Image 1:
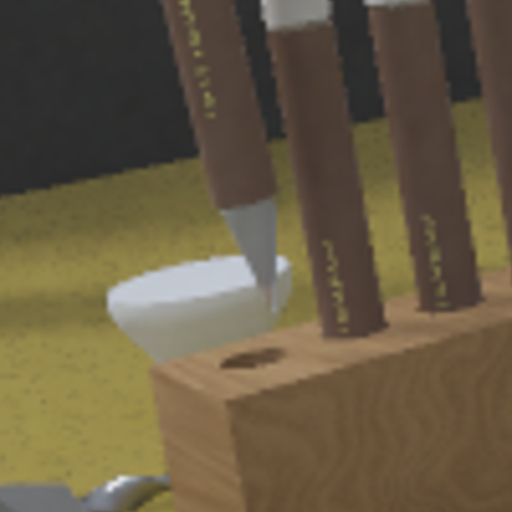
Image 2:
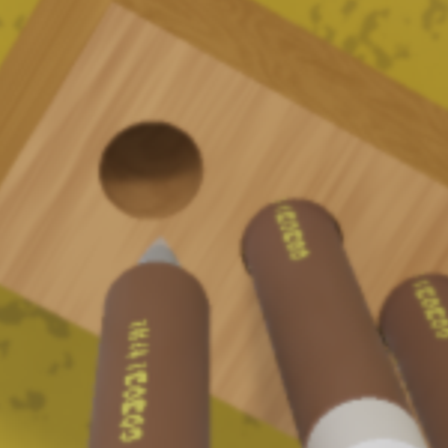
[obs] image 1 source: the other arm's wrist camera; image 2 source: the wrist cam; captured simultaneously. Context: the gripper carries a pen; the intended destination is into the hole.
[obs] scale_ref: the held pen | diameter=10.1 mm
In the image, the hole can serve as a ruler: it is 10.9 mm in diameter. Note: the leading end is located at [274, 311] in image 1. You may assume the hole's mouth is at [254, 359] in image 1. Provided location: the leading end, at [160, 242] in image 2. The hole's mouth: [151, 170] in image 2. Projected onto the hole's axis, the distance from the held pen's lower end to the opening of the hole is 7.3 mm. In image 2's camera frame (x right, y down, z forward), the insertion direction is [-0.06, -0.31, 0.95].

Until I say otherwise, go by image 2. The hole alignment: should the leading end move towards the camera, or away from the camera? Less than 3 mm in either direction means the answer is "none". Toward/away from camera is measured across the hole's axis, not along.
towards
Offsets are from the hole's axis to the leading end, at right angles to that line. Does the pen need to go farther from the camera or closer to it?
Closer to the camera, by 5.1 mm.
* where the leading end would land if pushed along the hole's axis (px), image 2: [155, 217]
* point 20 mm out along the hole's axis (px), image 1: [230, 231]
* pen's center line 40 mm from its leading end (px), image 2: [151, 411]
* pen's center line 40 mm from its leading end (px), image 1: [211, 56]
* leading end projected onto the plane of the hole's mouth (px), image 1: [283, 358]
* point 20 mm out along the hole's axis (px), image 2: [165, 239]
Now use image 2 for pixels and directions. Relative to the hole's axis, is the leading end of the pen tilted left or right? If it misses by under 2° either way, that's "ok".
right
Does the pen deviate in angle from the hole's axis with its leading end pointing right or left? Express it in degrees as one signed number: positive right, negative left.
5
